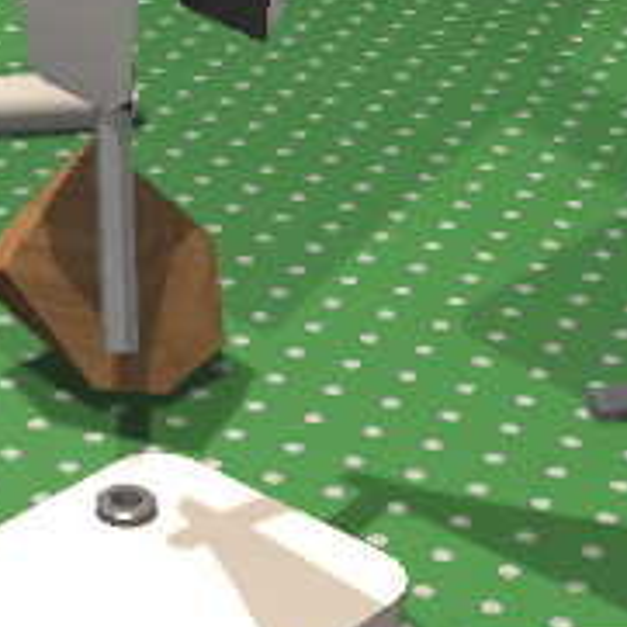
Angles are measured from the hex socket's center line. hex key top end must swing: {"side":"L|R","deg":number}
{"side":"R","deg":3}

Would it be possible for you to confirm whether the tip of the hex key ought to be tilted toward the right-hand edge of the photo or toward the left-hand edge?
It ought to be tilted toward the left-hand edge.

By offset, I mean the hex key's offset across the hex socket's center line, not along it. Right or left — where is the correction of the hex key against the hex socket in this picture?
Right

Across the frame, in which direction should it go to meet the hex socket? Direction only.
right

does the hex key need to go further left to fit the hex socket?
no

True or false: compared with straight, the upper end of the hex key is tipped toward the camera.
False

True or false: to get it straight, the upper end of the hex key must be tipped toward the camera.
True
